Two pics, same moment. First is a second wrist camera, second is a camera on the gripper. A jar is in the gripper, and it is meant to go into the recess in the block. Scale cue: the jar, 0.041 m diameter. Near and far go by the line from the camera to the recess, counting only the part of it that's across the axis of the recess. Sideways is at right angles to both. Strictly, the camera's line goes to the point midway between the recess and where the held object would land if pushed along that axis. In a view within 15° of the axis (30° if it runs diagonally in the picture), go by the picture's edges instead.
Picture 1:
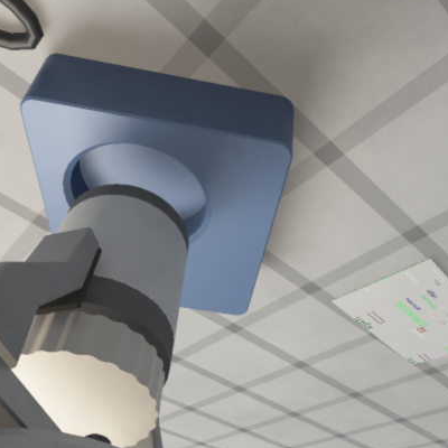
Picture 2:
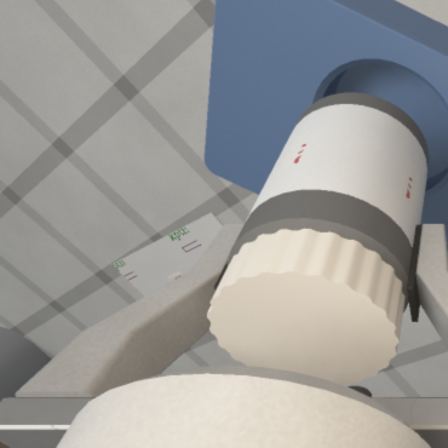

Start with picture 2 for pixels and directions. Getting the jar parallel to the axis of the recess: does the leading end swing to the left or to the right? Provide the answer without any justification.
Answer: right
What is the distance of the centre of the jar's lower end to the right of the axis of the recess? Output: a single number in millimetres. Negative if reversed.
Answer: -2.2
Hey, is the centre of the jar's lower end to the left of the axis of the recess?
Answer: yes
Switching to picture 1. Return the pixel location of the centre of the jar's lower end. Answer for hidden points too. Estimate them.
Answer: [128, 235]
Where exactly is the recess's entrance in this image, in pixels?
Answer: [138, 204]
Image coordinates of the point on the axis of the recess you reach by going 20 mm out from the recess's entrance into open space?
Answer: [126, 246]
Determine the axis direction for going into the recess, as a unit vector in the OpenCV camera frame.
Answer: [0.07, -0.82, 0.57]
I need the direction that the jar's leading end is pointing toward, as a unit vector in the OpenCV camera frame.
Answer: [0.00, -0.66, 0.75]
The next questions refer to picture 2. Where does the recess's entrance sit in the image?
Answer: [384, 137]
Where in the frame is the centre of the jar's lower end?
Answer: [363, 150]
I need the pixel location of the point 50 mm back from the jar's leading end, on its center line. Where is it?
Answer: [327, 265]
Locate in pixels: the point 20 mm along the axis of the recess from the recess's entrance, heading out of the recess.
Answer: [360, 164]
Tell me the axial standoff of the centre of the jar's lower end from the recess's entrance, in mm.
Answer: 13.3 mm
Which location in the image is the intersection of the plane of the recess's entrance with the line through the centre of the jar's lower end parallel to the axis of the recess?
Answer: [379, 132]
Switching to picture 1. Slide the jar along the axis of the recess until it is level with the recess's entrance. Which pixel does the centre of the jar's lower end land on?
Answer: [136, 208]
